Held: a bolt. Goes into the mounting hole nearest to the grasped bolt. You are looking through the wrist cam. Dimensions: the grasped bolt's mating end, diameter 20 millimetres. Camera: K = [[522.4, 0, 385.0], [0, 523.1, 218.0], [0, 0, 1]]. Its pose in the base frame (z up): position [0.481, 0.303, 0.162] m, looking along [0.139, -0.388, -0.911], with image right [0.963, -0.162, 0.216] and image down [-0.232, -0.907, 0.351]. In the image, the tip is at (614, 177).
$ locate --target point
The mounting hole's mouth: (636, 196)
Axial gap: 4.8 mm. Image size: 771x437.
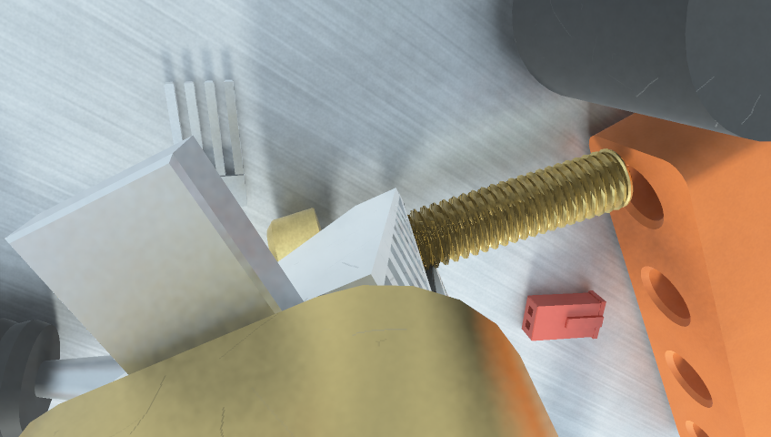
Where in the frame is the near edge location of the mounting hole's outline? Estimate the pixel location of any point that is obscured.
(650, 189)
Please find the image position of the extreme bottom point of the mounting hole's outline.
(654, 223)
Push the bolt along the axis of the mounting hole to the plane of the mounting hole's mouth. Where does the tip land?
(628, 170)
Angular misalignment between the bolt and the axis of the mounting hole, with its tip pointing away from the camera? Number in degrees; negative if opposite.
6
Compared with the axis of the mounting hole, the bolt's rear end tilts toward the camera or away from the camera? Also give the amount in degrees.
Toward, 6°
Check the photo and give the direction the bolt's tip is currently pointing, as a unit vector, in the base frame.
[1.00, 0.08, 0.01]
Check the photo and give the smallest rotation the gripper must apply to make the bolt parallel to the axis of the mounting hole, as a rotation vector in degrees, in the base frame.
[0, 1, 12]
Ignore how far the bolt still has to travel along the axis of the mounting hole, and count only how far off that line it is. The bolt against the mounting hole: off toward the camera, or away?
toward the camera
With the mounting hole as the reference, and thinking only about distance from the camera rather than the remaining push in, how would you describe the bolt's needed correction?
Further from the camera
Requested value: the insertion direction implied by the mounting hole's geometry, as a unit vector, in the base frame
[0.96, 0.28, 0.00]
